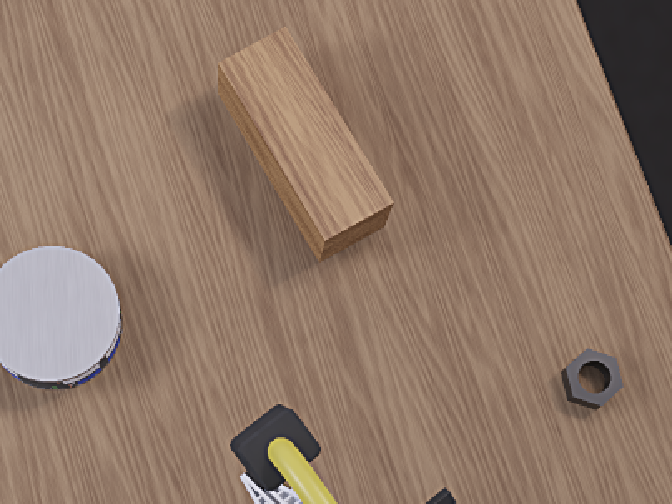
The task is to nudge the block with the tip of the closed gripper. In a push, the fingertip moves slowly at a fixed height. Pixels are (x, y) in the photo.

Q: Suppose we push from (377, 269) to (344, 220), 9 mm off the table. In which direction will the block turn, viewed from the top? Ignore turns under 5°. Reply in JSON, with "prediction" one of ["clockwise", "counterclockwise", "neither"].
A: {"prediction": "neither"}
